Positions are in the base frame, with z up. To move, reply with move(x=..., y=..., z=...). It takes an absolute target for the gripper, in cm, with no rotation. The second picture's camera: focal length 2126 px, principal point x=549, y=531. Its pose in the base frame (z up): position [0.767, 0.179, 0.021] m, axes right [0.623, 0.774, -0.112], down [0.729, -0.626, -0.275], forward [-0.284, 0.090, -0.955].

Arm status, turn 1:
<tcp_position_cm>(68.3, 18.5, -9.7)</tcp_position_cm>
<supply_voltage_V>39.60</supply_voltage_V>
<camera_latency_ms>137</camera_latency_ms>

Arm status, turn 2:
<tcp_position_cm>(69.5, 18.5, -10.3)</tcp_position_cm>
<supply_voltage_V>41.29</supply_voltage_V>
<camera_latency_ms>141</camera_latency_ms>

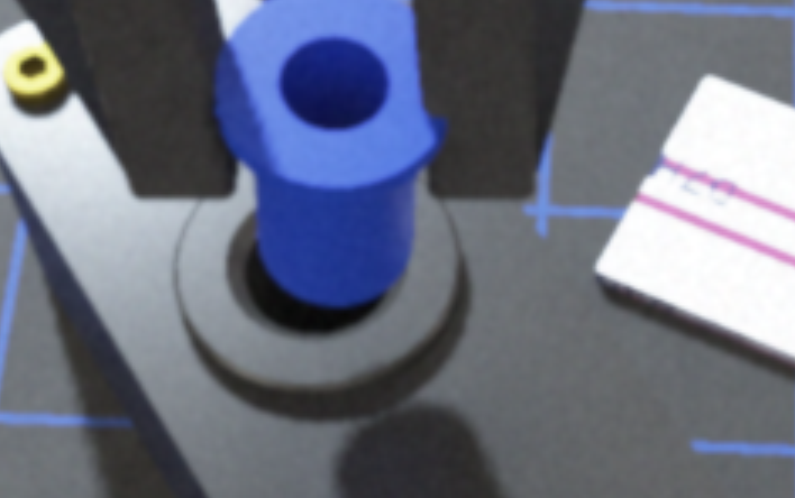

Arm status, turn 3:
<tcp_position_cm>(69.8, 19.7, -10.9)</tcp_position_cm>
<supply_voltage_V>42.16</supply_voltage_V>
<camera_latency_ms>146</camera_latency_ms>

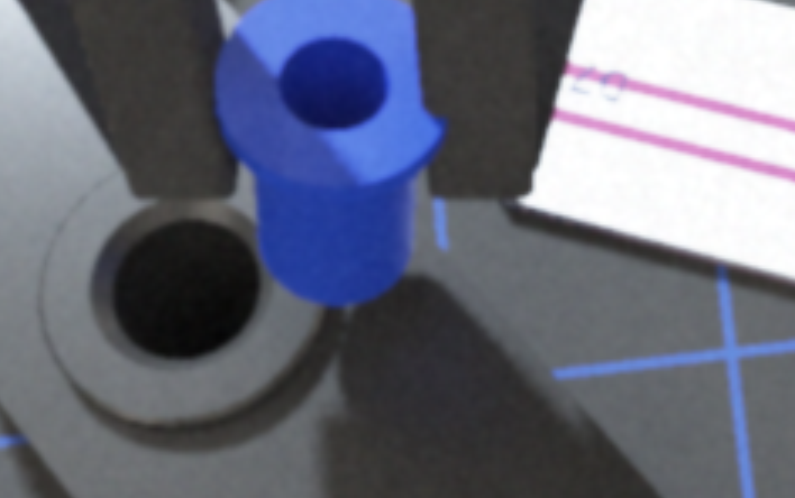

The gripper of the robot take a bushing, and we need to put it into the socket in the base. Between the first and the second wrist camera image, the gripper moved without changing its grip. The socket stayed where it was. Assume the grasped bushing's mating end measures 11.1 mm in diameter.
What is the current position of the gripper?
(69.8, 19.7, -10.9)
